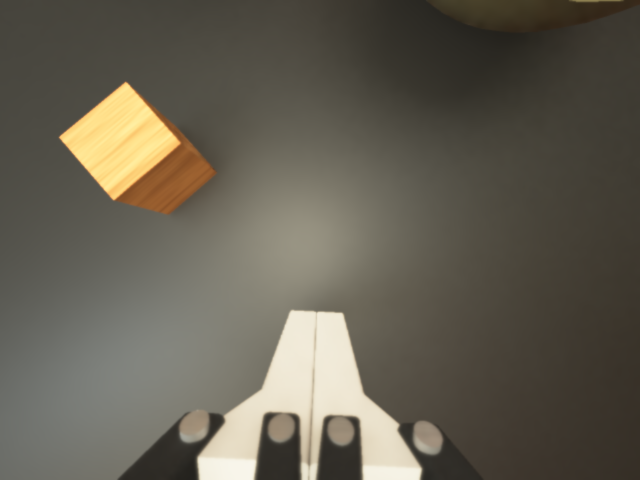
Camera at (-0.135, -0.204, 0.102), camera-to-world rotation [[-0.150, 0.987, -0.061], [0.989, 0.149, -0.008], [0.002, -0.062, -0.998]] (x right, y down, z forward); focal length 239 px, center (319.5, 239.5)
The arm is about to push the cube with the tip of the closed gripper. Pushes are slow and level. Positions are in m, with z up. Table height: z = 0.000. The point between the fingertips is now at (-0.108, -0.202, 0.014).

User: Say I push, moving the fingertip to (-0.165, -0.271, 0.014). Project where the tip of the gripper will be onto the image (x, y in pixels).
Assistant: (158, 151)

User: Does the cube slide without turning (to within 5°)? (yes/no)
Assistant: no

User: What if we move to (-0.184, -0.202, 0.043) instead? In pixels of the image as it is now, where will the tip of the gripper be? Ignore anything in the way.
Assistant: (358, 69)
